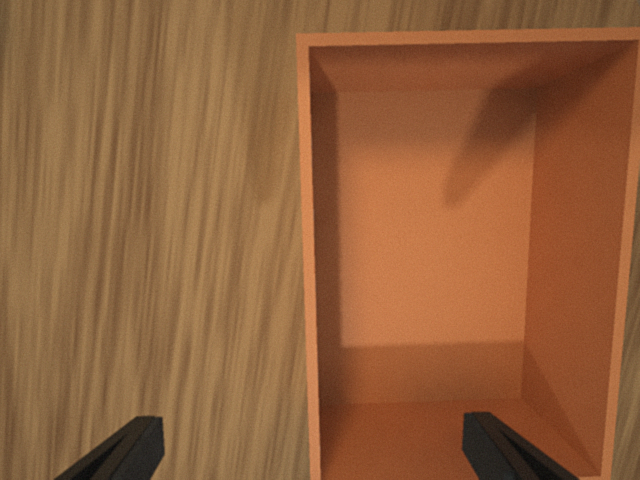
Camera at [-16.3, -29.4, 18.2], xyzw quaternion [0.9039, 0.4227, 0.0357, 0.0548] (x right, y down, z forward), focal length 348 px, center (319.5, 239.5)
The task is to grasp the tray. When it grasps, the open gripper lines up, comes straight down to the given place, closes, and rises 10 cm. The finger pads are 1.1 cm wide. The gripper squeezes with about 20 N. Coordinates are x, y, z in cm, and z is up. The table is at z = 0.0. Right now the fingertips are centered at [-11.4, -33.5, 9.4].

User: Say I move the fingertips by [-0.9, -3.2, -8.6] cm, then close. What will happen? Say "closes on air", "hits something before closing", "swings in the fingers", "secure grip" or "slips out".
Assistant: secure grip

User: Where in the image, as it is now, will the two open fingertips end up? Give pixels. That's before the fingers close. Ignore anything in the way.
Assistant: [176, 346] and [332, 345]
